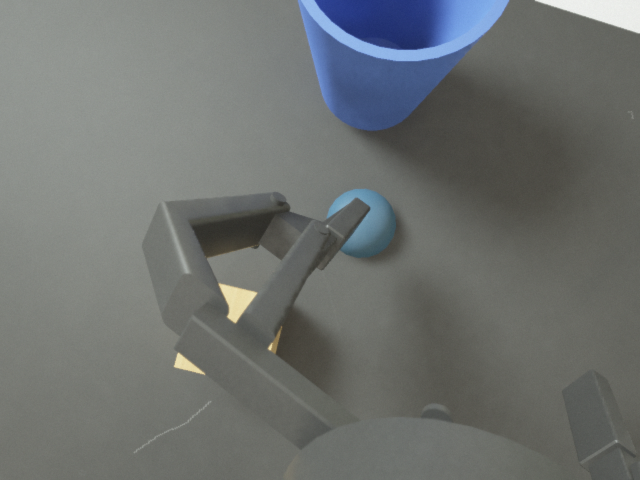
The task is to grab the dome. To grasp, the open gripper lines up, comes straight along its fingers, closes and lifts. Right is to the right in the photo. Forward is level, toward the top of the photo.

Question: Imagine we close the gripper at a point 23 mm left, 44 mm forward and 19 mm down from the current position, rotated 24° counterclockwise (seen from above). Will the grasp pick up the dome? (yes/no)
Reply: no
